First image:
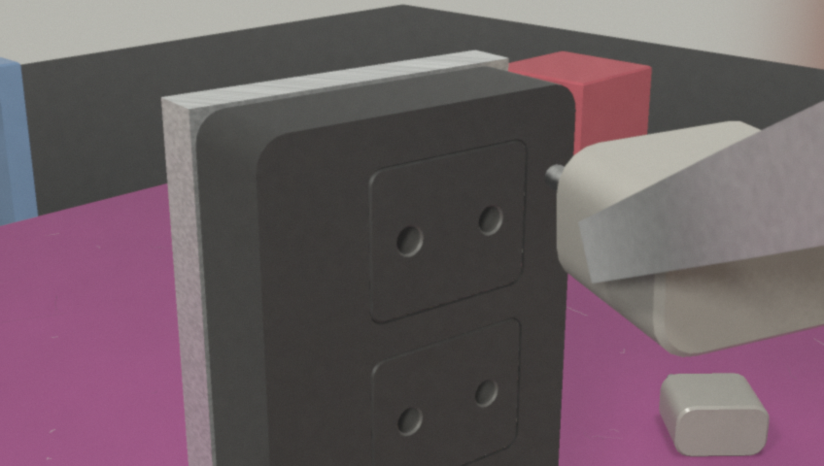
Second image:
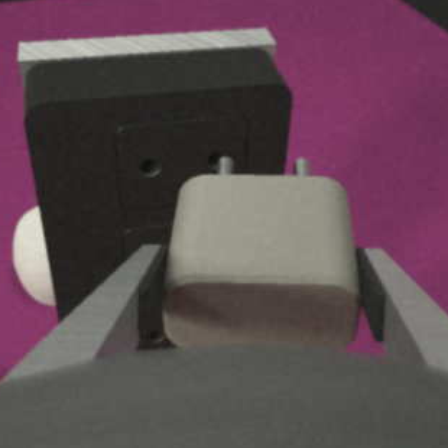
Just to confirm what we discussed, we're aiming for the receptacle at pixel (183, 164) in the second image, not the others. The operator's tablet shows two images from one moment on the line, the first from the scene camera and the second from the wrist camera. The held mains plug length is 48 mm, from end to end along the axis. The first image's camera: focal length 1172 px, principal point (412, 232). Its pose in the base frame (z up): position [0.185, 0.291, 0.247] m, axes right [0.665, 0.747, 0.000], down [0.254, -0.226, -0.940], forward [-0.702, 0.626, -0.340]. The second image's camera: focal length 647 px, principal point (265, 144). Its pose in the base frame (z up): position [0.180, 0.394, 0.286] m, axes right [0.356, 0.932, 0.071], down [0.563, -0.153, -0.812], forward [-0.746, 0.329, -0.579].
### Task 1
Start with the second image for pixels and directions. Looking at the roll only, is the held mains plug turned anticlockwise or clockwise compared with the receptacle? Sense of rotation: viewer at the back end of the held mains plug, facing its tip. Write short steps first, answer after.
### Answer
Across its tip, its midline runs from (217, 162) to (310, 164)
Matched to the receptacle, that would run from (217, 160) to (310, 166)
So it's rolled about 3° anticlockwise
Answer: Anticlockwise
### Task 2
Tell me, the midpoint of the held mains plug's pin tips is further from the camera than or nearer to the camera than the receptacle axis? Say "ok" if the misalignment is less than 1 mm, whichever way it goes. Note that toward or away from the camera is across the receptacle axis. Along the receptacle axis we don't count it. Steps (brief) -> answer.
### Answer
The second image: tip at (263, 163), receptacle at (183, 164)
The first image: tip at (603, 167), receptacle at (451, 230)
Let g be the gap along the axis, d the offset away from the second image's camera, and s the offset to the right in the second image
s ≈ 19.8 mm
In the second image it looks 5.5 mm out along the axis: 0.62 g + 0.78 d - 0.07 s = 5.5
In the first image it looks -20.5 mm across the axis (down is positive): 0.67 d - 0.74 s = -20.5
Solving: g = 22.1 mm, d = -8.7 mm
Answer: Nearer
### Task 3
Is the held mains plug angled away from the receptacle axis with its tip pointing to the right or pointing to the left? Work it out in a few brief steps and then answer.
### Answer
Tip at (263, 163)
30 mm back along its center line: (262, 250)
If it were straight, that would be at (302, 247)
The difference has a component of 38.7 px to the left
At about 4.71 px/mm, that's 38.7 / 4.71 = 8.2 mm
Its back end leans asin(8.2 / 30) = 16° that way, so its tip points to the right
Answer: Right
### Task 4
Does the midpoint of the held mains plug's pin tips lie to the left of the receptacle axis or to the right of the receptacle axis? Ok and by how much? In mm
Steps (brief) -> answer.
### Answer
Tip at (263, 163), receptacle at (183, 164)
Gap along the axis ≈ 21.8 mm
Pushed straight in, it lands at (242, 116)
Its miss has a component of 71.4 px to the right
Scale that way ≈ 3.61 px/mm
Offset = 71.4 / 3.61 = 19.8 mm
Answer: Right, 19.8 mm
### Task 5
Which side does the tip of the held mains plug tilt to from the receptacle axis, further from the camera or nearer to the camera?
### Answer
Further
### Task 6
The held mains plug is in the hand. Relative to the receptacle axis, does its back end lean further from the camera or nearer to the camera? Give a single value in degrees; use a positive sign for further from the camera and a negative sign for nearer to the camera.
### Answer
-4
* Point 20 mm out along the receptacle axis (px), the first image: (524, 261)
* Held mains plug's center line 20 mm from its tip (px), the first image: (666, 203)
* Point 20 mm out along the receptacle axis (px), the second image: (197, 210)
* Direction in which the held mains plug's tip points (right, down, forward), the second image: [0.01, -0.59, 0.81]
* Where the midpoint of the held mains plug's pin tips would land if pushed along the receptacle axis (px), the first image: (519, 140)
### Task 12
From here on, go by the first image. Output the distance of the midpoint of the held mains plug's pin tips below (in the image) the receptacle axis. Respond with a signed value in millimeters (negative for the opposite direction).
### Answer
-20.0
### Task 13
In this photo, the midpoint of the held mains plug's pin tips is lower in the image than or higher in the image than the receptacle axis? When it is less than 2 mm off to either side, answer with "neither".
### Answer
Higher
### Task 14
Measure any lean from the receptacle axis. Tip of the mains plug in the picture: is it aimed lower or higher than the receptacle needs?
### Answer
higher
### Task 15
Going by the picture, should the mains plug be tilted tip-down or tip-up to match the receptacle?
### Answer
tip-down
